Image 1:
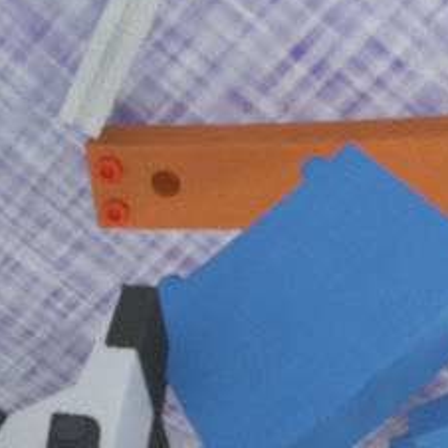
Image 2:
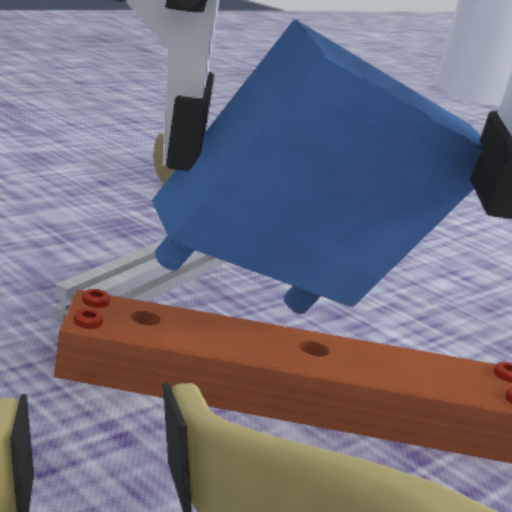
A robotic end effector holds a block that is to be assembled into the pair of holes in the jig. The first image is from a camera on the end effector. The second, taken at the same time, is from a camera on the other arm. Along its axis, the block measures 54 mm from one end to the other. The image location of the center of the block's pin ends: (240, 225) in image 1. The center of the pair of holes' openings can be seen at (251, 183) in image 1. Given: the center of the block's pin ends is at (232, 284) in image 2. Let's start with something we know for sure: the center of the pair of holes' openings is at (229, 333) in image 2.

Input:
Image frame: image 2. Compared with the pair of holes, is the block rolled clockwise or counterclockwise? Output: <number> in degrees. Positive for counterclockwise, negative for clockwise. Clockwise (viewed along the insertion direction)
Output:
30
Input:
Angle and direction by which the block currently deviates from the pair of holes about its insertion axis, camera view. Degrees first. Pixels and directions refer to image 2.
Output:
30° counterclockwise
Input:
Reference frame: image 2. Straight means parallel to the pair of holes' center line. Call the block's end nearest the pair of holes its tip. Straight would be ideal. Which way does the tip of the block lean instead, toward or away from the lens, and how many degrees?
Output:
Away from the lens, 3°
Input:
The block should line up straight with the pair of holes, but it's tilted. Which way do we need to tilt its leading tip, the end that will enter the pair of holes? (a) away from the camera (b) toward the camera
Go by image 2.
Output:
b
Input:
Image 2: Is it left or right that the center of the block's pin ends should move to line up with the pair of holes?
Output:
right
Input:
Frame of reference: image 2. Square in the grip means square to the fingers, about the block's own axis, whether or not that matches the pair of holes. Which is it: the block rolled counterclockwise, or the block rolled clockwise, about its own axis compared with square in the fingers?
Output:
counterclockwise
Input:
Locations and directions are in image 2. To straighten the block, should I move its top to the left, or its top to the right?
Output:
Top to the left
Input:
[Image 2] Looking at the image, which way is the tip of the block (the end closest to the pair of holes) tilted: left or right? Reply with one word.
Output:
left
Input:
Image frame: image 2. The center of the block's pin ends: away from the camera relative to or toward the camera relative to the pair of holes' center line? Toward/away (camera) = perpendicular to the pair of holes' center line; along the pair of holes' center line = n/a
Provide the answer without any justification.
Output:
toward
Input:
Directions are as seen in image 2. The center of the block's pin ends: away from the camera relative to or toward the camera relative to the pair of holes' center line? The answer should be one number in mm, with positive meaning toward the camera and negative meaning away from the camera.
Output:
3
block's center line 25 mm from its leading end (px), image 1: (297, 294)
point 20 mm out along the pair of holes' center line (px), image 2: (246, 254)
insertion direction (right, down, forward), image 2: [-0.12, 0.89, 0.45]
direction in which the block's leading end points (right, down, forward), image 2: [-0.55, 0.67, 0.50]
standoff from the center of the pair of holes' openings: 13 mm
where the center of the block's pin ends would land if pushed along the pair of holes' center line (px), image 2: (221, 337)
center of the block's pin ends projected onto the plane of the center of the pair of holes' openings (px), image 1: (244, 195)
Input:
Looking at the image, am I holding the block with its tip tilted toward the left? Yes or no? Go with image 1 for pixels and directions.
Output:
Yes
